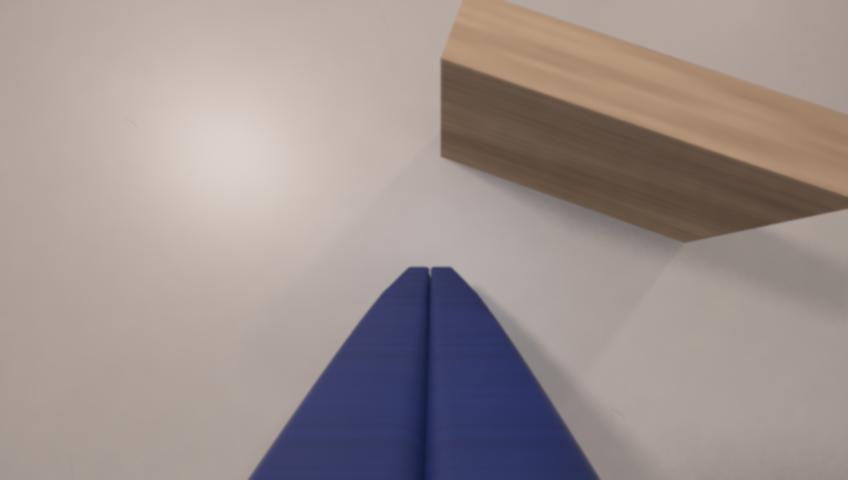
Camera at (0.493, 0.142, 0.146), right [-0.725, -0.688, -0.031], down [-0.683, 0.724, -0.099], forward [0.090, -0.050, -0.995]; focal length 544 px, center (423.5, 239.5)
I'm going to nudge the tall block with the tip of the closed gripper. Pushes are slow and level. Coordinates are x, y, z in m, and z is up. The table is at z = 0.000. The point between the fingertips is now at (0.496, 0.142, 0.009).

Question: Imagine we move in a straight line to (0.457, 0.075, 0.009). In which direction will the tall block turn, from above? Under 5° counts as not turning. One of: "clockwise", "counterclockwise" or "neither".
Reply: counterclockwise
